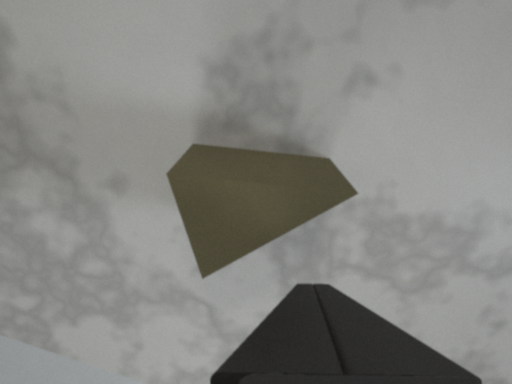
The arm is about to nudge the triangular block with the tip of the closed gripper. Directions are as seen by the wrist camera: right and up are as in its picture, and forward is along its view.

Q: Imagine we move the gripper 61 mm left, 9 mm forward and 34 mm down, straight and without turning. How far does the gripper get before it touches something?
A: All the way

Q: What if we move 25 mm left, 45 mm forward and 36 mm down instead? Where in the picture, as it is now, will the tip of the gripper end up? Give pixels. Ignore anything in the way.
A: (248, 332)
